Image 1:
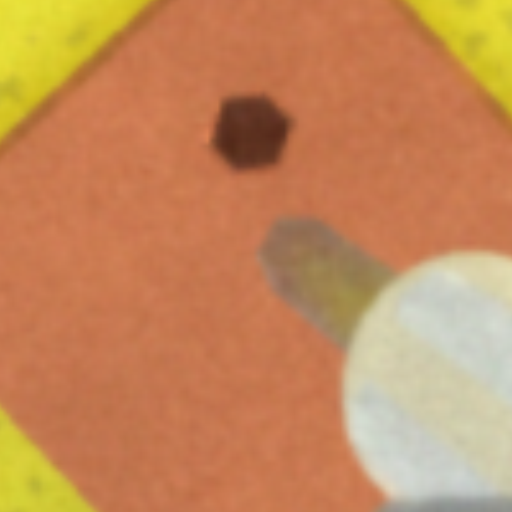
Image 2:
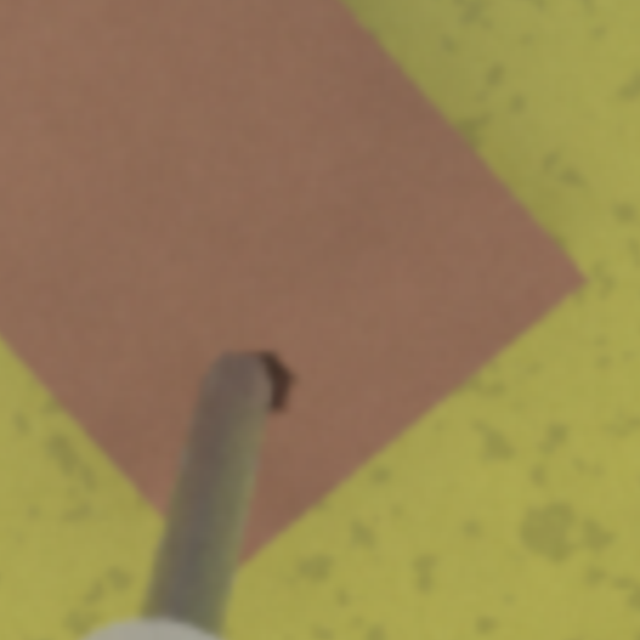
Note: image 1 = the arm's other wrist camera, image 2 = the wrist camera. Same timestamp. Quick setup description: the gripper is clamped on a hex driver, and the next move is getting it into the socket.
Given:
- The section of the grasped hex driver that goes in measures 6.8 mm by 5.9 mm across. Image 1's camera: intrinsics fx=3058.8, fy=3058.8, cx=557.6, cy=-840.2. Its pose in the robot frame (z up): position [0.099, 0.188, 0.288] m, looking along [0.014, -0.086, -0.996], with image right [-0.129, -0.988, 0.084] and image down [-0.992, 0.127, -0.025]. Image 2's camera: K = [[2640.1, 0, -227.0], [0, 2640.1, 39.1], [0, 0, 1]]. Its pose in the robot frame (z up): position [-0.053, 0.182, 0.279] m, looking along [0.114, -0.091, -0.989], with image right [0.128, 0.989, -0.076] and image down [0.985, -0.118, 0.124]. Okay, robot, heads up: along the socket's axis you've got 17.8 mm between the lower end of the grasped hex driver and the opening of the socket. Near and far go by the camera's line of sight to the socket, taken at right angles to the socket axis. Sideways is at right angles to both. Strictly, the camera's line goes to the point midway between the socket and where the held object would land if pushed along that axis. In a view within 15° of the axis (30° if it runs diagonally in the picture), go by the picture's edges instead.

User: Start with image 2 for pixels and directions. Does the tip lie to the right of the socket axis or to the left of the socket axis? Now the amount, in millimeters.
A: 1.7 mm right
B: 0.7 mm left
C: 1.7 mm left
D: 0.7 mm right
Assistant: C

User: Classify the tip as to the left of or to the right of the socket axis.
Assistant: Left

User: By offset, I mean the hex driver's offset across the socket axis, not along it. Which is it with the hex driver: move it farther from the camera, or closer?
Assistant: Move it farther from the camera, 6.1 mm.

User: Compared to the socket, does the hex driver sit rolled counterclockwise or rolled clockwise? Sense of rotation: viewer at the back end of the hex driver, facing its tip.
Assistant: Clockwise

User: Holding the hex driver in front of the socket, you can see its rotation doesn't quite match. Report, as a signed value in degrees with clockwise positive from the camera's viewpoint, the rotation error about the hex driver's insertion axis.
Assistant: +18 degrees

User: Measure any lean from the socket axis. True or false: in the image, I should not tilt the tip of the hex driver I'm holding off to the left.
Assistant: False

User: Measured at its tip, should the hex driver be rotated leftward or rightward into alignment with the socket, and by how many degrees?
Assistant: Leftward, 14°

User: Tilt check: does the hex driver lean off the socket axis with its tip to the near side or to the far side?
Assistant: Near side
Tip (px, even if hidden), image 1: (293, 253)
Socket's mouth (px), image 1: (250, 134)
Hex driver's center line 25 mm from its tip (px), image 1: (353, 299)
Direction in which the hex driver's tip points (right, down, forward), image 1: [-0.26, 0.20, 0.94]
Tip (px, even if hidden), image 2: (238, 380)
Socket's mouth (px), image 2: (258, 384)
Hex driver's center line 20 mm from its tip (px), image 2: (216, 471)
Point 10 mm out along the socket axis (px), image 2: (269, 410)
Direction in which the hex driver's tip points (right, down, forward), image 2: [0.26, -0.29, 0.92]
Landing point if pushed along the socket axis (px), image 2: (221, 337)
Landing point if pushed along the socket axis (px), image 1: (294, 188)

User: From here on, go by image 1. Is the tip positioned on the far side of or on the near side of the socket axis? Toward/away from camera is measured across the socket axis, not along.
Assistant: Far side

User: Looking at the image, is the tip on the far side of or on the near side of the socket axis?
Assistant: Far side
